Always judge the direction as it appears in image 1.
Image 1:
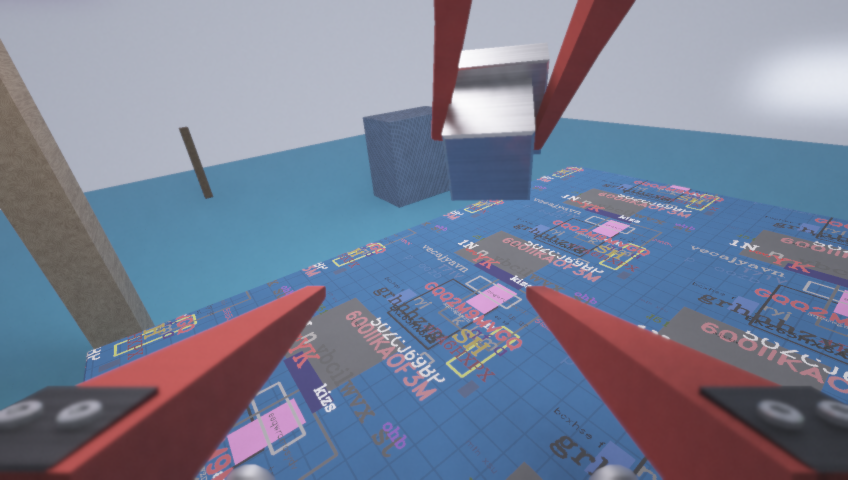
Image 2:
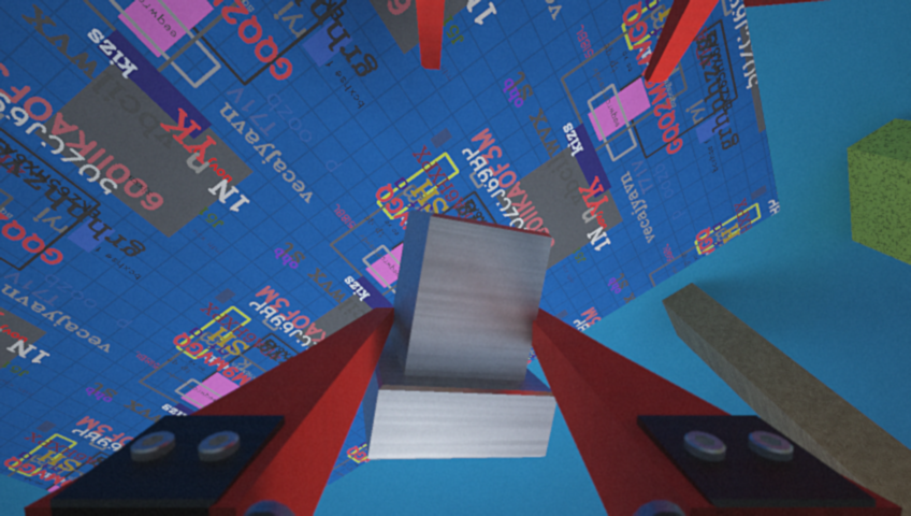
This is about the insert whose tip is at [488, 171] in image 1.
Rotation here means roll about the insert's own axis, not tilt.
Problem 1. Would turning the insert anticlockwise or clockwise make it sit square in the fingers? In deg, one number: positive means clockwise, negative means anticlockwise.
16
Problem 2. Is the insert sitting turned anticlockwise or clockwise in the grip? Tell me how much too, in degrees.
16 deg anticlockwise
